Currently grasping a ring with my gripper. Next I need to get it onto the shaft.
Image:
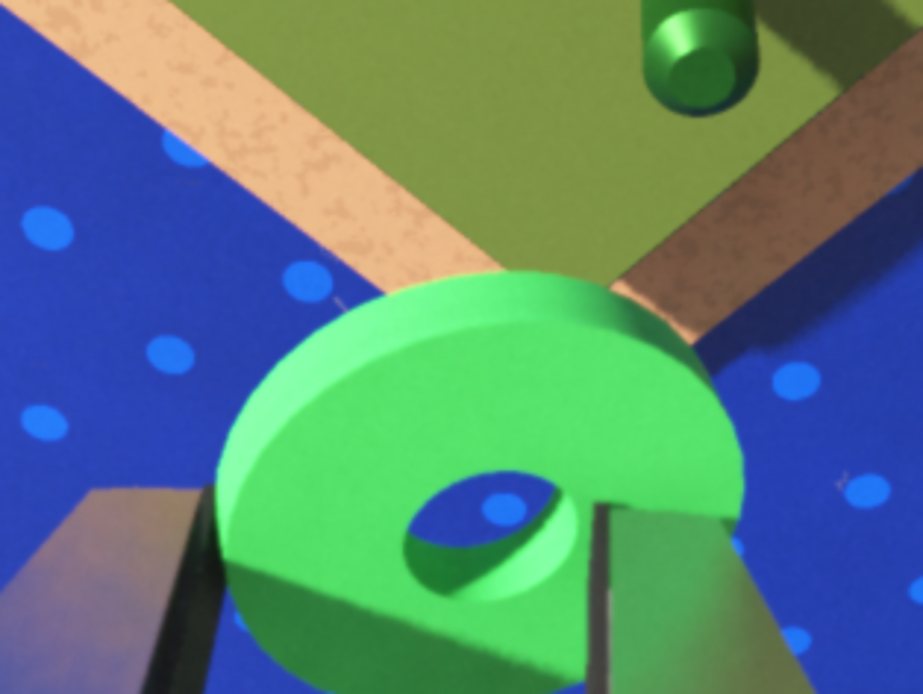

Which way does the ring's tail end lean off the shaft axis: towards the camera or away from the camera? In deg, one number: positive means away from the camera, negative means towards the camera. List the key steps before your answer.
If it were straight, the ring would be seen about 43° from end-on
It's seen about 43° from end-on
Its tail end leans 43 - 43 = 0°
=> 0
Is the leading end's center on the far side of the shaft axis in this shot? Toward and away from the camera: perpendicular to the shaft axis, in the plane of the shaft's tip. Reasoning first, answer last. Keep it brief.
Leading end at [474, 483], shaft at [702, 78]
Gap along the axis ≈ 31.6 mm
Pushed straight on, it lands at [499, 170]
Its miss has a component of 92.9 px away from the camera
Scale that way ≈ 13.38 px/mm
Offset = 92.9 / 13.38 = 6.9 mm
=> Yes
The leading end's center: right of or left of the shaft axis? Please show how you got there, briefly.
Leading end at [474, 483], shaft at [702, 78]
Gap along the axis ≈ 31.6 mm
Pushed straight on, it lands at [499, 170]
Its miss has a component of 201.3 px left
Scale that way ≈ 14.94 px/mm
Offset = 201.3 / 14.94 = 13.5 mm
=> Left
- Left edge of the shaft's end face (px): [669, 78]
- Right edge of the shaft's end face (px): [735, 78]
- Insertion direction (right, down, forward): [0.03, -0.74, 0.67]
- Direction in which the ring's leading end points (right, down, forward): [-0.22, -0.72, 0.66]
